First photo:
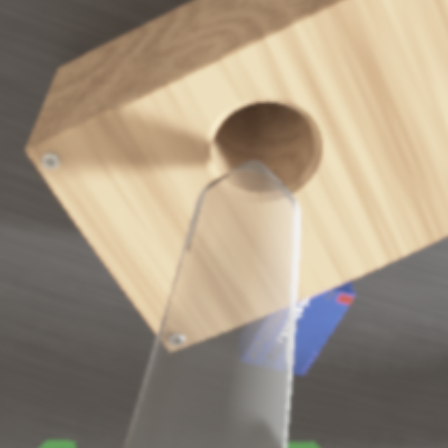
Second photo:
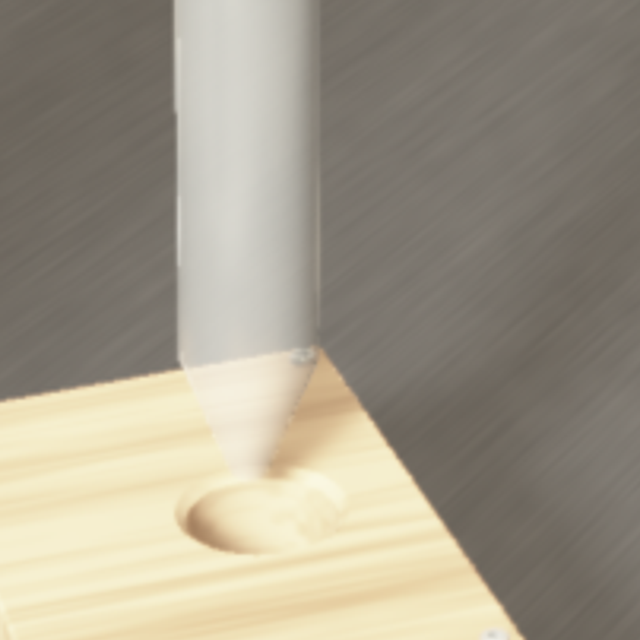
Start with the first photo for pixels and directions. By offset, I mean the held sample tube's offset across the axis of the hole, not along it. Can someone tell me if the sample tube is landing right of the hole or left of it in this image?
It's landing left of it.
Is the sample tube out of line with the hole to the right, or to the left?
left
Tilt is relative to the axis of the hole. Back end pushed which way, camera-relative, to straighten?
Away from the camera.
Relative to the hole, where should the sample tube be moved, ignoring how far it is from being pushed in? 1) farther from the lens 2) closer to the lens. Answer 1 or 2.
2
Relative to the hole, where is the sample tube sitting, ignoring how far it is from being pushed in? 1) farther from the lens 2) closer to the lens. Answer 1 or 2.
1
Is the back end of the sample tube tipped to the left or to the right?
left
